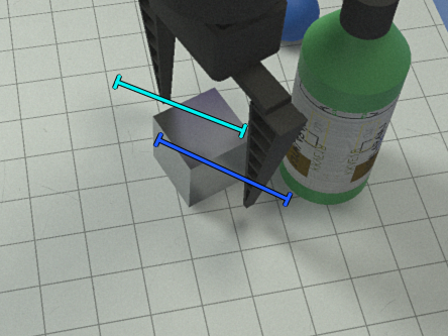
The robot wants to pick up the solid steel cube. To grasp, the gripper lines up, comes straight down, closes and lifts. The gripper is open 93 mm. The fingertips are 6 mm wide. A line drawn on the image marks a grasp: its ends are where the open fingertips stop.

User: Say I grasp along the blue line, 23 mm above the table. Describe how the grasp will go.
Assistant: A finger hits the solid steel cube on the way in.
